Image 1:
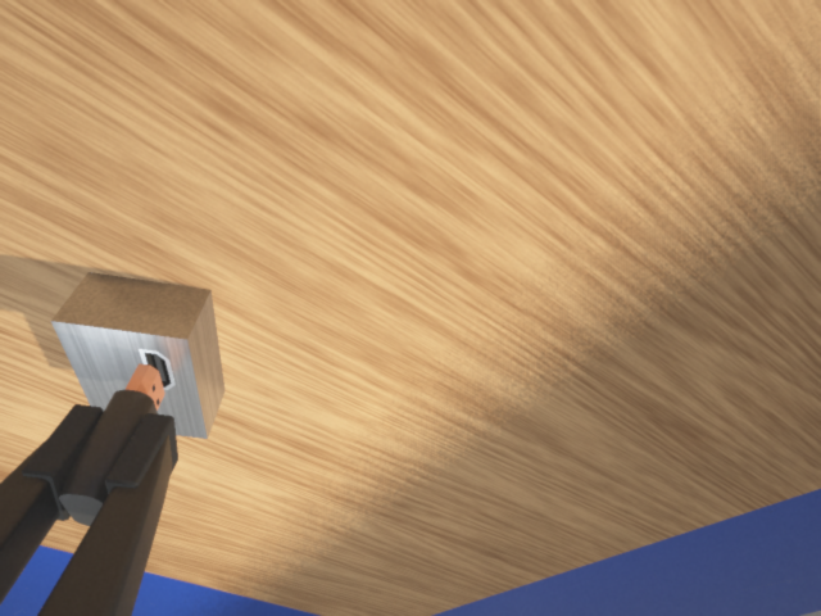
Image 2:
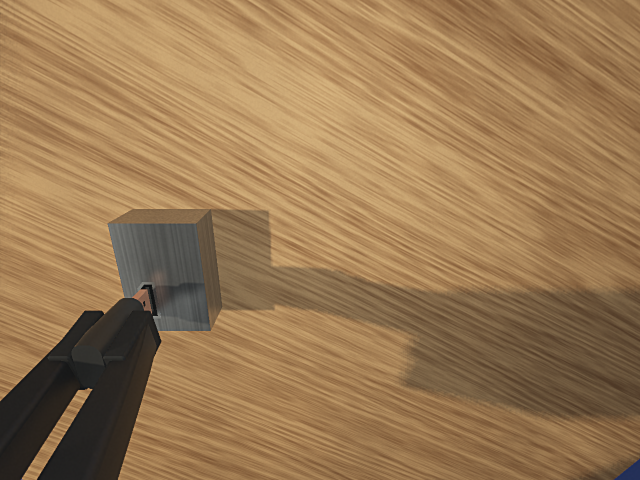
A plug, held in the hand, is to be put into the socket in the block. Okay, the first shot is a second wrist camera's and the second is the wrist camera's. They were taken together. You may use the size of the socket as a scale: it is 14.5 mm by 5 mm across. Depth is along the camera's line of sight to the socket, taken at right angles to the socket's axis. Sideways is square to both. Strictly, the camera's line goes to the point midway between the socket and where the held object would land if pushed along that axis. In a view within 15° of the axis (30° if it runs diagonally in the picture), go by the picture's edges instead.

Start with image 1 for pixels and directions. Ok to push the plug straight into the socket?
Yes. It's lined up and straight, so slide it straight in.
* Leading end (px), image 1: (153, 380)
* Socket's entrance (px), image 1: (158, 370)
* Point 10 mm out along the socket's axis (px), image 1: (143, 401)
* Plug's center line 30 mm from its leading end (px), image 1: (98, 489)
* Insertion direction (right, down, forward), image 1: [0.03, -0.69, 0.72]
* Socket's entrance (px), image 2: (148, 300)
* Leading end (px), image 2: (145, 304)
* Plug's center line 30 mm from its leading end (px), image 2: (100, 356)
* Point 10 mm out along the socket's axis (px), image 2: (136, 314)
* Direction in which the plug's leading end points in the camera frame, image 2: [0.00, -0.36, 0.93]
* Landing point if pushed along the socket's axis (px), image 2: (148, 300)
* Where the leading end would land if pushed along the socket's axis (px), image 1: (158, 370)
